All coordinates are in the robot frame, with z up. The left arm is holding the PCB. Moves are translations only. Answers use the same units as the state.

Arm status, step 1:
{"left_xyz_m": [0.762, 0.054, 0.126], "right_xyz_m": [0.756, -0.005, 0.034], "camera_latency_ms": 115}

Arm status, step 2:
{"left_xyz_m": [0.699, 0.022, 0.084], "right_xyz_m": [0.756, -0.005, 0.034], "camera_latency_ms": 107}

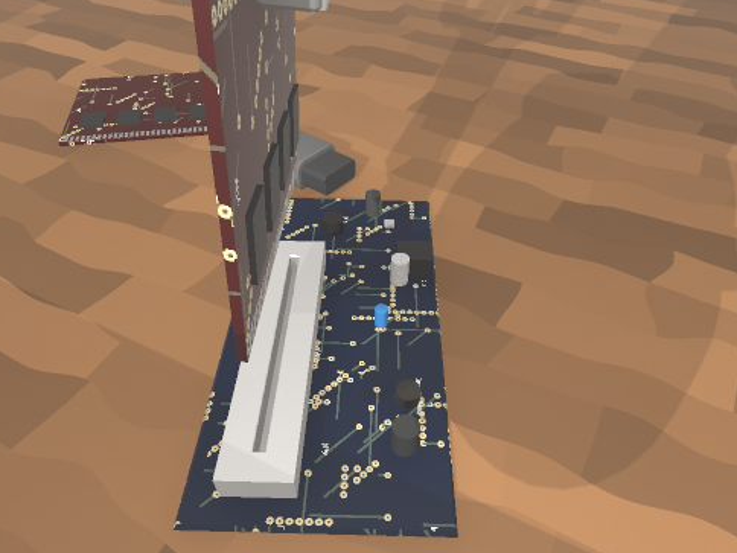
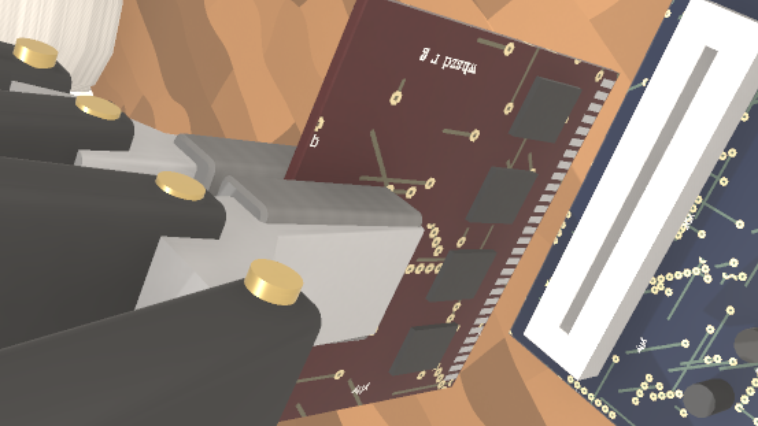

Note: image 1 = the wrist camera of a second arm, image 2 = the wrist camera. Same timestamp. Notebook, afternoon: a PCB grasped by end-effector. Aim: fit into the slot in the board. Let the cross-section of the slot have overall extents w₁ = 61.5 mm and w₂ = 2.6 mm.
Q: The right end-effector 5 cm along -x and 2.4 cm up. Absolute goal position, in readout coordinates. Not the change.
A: [0.706, -0.005, 0.058]
